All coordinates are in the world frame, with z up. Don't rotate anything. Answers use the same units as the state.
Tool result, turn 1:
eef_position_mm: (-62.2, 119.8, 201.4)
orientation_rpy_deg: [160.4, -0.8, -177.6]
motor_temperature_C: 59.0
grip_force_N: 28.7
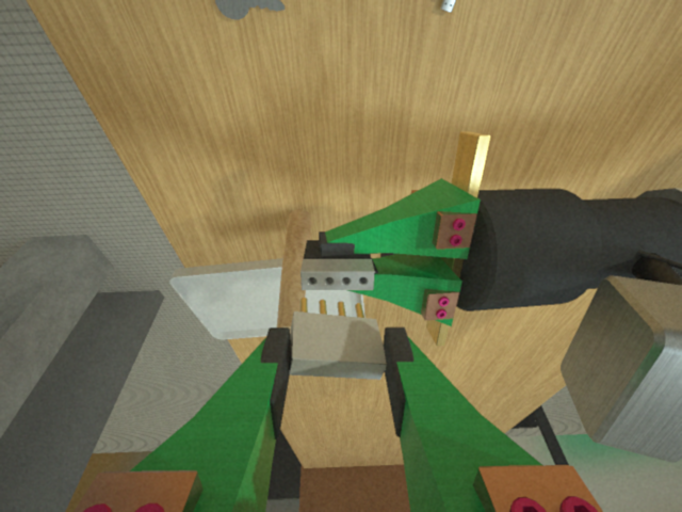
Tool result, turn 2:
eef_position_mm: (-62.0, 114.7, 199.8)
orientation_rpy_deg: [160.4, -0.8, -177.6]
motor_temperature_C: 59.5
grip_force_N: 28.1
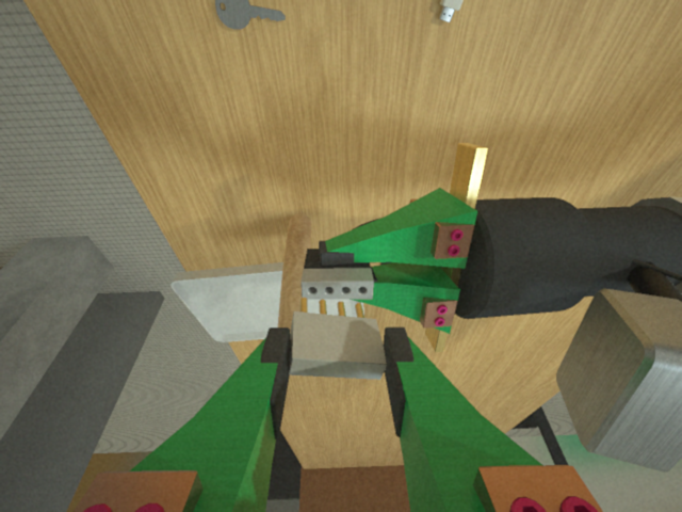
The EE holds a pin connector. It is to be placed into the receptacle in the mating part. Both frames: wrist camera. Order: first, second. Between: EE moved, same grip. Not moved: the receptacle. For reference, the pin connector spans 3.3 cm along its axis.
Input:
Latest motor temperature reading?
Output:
59.5 C
